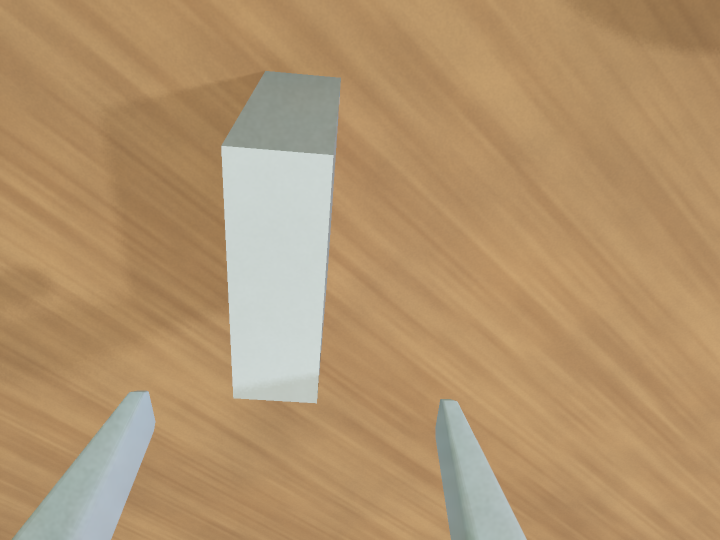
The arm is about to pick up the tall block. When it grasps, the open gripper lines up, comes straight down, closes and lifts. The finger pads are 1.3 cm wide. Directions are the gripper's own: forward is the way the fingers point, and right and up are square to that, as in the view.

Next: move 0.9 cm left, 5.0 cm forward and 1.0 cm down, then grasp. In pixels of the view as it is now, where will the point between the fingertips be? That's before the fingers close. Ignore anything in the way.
(282, 310)

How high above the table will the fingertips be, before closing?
2.4 cm

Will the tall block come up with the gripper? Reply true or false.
true
